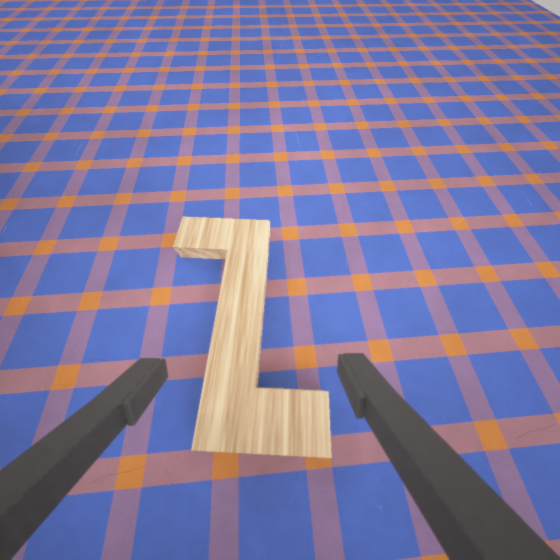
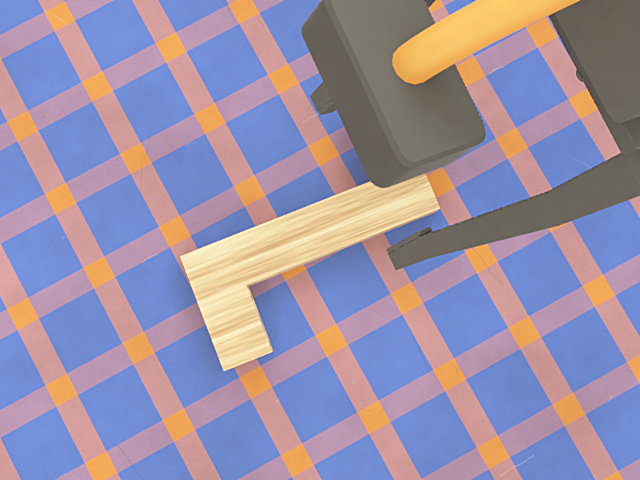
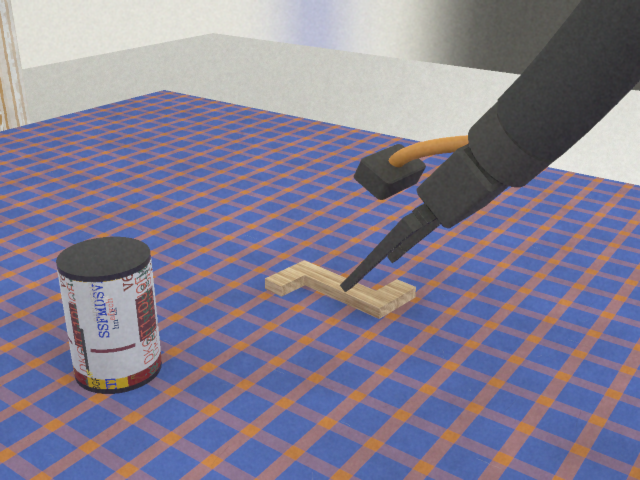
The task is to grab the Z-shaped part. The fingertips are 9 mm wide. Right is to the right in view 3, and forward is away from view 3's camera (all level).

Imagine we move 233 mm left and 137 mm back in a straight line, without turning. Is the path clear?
No.
